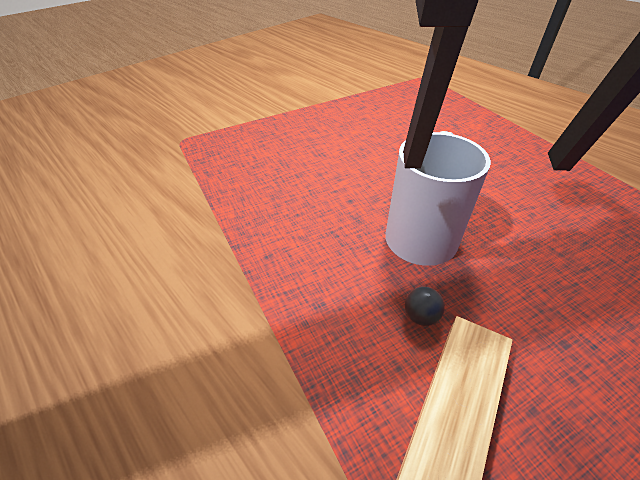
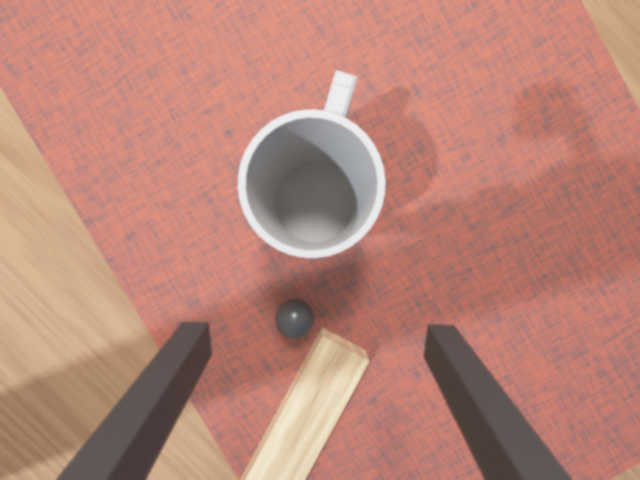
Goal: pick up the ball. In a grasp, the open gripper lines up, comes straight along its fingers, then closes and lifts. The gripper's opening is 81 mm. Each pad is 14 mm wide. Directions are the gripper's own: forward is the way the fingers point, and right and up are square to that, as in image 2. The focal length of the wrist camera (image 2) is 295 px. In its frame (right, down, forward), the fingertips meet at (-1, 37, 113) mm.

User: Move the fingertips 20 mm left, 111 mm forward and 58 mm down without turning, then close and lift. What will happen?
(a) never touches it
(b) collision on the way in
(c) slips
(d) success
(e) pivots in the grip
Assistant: d

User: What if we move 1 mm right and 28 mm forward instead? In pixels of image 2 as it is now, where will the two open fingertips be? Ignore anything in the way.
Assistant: (235, 299) and (406, 301)

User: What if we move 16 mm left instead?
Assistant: (169, 335) and (382, 337)
